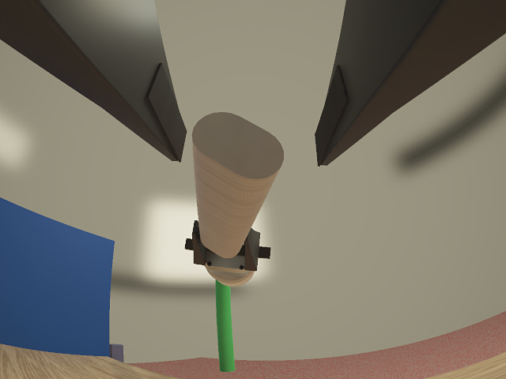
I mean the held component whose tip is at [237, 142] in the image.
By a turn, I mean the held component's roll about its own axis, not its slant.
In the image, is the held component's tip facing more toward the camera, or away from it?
Toward
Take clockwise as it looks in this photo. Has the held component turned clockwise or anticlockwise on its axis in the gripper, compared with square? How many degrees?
Clockwise, 25 deg
